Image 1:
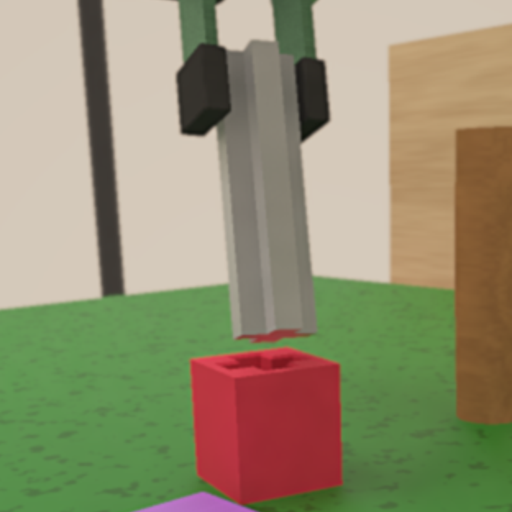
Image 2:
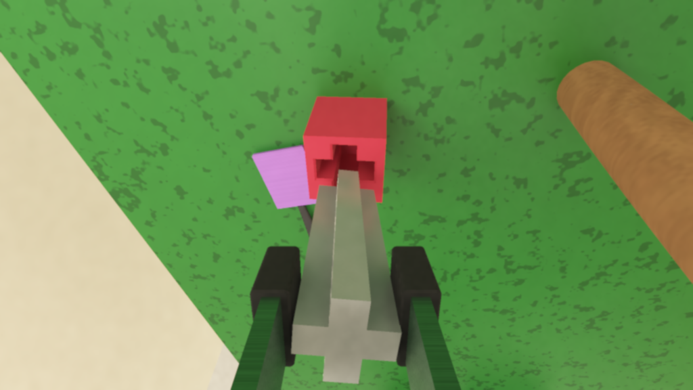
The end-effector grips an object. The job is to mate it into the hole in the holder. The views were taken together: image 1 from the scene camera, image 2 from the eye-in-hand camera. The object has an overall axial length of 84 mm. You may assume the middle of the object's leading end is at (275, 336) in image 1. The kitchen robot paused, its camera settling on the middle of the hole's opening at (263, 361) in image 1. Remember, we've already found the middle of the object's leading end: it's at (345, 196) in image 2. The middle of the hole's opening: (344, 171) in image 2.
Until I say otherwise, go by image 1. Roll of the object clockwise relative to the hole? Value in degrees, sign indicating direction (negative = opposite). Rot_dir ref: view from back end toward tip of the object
+6

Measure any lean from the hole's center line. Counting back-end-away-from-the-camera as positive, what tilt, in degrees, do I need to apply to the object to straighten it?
-18 degrees

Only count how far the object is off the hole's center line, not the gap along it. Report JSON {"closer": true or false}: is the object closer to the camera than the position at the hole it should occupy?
{"closer": true}

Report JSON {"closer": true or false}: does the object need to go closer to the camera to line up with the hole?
{"closer": false}

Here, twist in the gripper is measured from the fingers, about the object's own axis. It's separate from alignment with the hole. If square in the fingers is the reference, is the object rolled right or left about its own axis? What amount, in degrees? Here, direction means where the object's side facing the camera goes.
left, 6°

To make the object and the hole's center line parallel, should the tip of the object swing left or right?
left

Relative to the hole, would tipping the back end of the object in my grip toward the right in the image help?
Yes

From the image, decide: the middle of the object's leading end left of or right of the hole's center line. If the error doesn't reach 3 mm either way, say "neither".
right

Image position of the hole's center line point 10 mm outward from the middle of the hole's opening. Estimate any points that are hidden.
(261, 328)

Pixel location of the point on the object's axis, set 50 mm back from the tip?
(261, 169)

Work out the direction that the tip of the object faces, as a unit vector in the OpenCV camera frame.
[0.09, 0.99, -0.06]

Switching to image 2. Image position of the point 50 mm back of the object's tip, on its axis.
(345, 259)

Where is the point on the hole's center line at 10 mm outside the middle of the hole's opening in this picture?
(342, 185)

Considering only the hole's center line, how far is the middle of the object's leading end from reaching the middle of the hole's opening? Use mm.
8.5 mm

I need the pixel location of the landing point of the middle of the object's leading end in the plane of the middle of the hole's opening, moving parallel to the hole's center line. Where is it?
(347, 184)

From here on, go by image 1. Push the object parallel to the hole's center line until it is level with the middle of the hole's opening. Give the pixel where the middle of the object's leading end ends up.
(276, 364)

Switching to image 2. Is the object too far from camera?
Yes
